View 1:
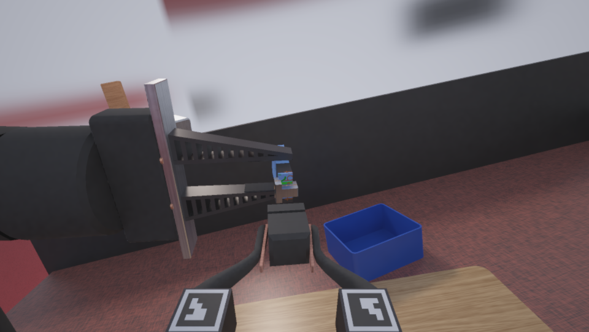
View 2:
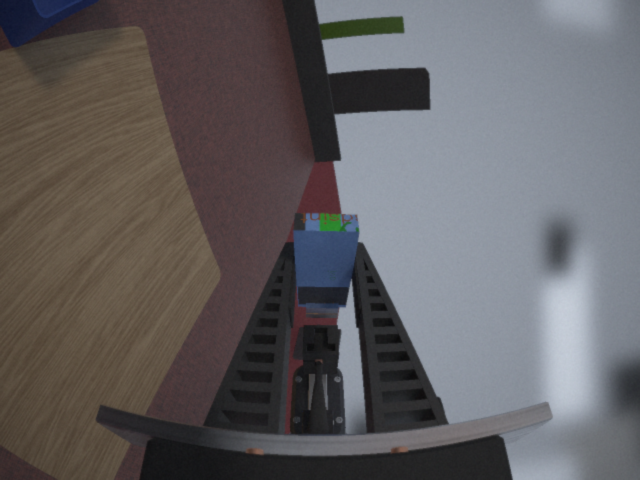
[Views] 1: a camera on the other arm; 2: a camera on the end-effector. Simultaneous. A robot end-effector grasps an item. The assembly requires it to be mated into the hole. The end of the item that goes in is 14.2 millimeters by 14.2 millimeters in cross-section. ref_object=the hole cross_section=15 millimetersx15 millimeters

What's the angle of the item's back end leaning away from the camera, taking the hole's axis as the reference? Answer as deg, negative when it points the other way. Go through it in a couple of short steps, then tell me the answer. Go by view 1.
Tip at [286, 193]
30 mm back along its center line: [281, 171]
If it were straight, that would be at [283, 171]
The difference has a component of 0.8 px towards the camera
At about 1.24 px/mm, that's 0.8 / 1.24 = 0.6 mm
Its back end leans asin(0.6 / 30) = 1° that way, so its tip points away from the camera
Answer: -1
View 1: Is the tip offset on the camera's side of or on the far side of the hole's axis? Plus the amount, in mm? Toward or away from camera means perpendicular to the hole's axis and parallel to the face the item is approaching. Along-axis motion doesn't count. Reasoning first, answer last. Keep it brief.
View 1: tip at [286, 193], hole at [285, 218]
View 2: tip at [321, 306], hole at [320, 339]
Let g be the gap along the axis, d the offset away from view 1's camera, and s the offset to the right in view 1
s ≈ 2.5 mm
In view 1 it looks 15.0 mm out along the axis: 0.6 g - 0.8 d + 0.01 s = 15.0
In view 2 it looks -0.1 mm across the axis (right is positive): -1.0 d + 0.07 s = -0.1
Solving: g = 25.3 mm, d = 0.3 mm
Answer: Far side, 0.3 mm
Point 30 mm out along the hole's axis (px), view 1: [282, 189]
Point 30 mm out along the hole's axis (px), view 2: [321, 304]
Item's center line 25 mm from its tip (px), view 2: [323, 271]
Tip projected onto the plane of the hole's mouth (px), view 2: [320, 335]
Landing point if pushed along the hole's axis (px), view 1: [290, 217]
